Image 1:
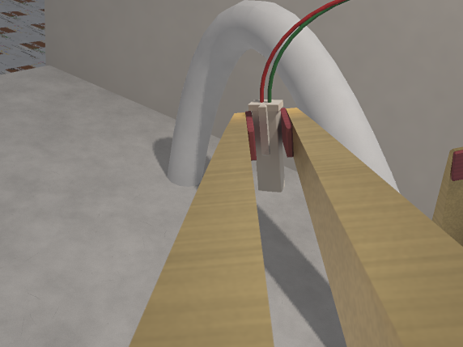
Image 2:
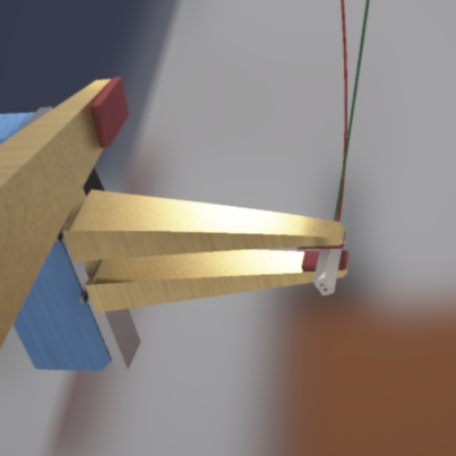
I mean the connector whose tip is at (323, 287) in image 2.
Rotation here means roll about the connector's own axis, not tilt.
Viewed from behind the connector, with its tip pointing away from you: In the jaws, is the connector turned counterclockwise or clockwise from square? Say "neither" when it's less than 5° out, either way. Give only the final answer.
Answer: clockwise

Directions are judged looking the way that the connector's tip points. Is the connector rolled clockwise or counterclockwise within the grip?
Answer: clockwise
